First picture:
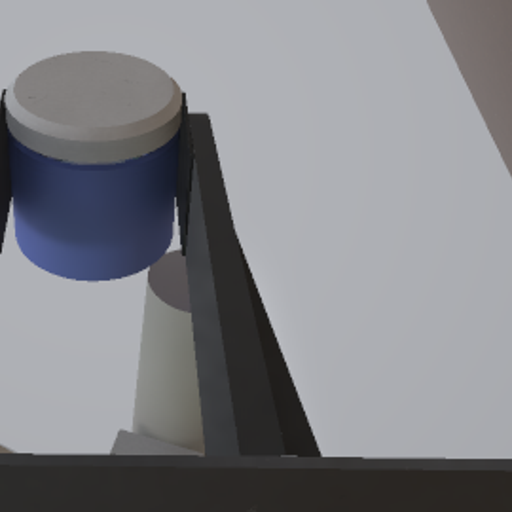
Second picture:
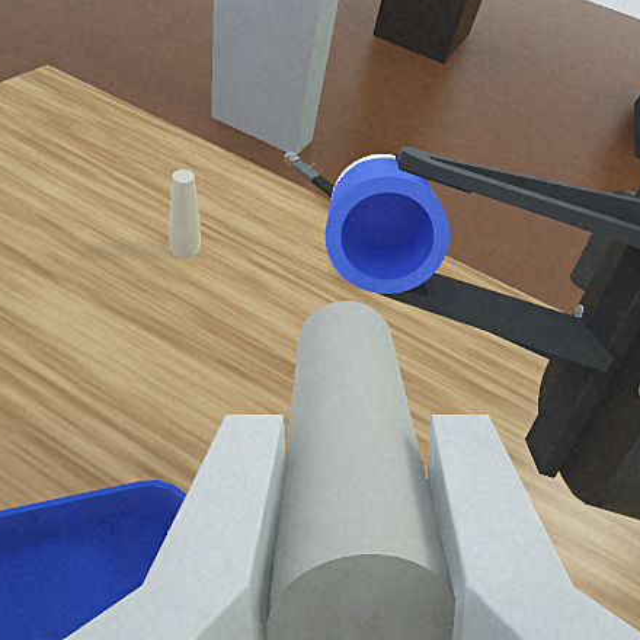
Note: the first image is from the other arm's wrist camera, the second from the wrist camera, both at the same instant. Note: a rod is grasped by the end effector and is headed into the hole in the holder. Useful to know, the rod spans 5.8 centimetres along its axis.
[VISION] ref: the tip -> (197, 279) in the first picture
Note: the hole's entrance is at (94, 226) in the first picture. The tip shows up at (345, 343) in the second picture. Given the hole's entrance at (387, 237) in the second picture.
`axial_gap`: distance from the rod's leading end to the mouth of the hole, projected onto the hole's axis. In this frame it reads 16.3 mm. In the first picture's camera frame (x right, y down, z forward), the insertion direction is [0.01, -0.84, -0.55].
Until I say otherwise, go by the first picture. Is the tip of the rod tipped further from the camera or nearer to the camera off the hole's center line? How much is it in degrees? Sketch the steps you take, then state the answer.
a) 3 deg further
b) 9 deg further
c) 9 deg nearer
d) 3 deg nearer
Tip at (197, 279)
50 mm back along its center line: (173, 441)
If it were straight, that would be at (182, 433)
The difference has a component of 8.4 px nearer to the camera
At about 3.58 px/mm, that's 8.4 / 3.58 = 2.3 mm
Its rear end leans asin(2.3 / 50) = 3° that way, so its tip points further from the camera
=> a
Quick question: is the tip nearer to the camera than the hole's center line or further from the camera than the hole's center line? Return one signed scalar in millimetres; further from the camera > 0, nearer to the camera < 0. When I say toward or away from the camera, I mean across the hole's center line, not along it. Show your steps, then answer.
The first picture: tip at (197, 279), hole at (94, 226)
The second picture: tip at (345, 343), hole at (387, 237)
Let g be the gap along the axis, d the offset away from the first picture's camera, and s the offset to the right in the first picture
s ≈ 20.7 mm
In the first picture it looks 11.0 mm out along the axis: 0.78 g - 0.62 d + 0.06 s = 11.0
In the second picture it looks -13.1 mm across the axis (right is positive): -0.9 d - 0.43 s = -13.1
Solving: g = 16.2 mm, d = 4.7 mm
=> 4.7
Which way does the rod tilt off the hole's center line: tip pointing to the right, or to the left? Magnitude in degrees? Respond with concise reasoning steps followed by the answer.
Tip at (197, 279)
50 mm back along its center line: (173, 441)
If it were straight, that would be at (182, 433)
The difference has a component of 8.8 px to the left
At about 4.18 px/mm, that's 8.8 / 4.18 = 2.1 mm
Its rear end leans asin(2.1 / 50) = 2° that way, so its tip points to the right
=> 2 deg right
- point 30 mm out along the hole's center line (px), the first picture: (94, 337)
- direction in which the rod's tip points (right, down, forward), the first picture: [0.06, -0.86, -0.51]
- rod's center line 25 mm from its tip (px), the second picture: (350, 420)
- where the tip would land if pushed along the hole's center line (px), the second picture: (346, 307)
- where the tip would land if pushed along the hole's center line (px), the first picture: (203, 217)
